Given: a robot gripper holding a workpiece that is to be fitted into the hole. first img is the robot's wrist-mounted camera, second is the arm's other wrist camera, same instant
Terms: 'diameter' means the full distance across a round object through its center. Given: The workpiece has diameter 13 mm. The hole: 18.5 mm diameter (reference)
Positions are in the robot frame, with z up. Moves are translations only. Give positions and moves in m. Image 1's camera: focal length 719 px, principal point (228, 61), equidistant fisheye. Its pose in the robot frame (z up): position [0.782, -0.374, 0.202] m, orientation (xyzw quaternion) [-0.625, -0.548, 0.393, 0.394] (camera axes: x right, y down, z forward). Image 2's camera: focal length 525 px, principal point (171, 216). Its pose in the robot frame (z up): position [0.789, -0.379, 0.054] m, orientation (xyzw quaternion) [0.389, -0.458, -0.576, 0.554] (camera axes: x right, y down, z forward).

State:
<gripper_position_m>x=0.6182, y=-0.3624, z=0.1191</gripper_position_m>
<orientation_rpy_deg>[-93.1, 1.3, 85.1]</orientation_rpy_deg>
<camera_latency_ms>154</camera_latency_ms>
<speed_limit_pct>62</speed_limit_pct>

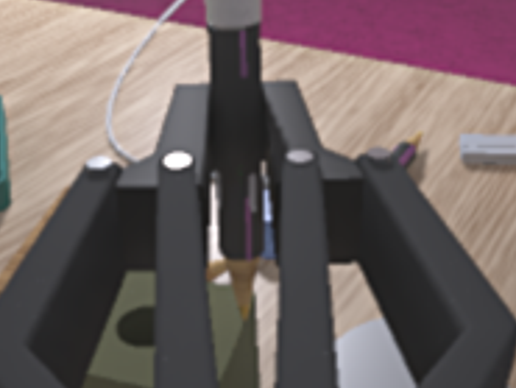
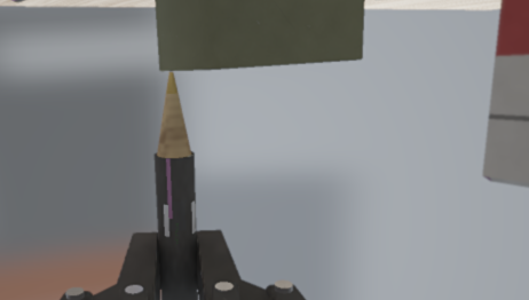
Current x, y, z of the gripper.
x=0.6182, y=-0.3624, z=0.1191
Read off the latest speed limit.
62%
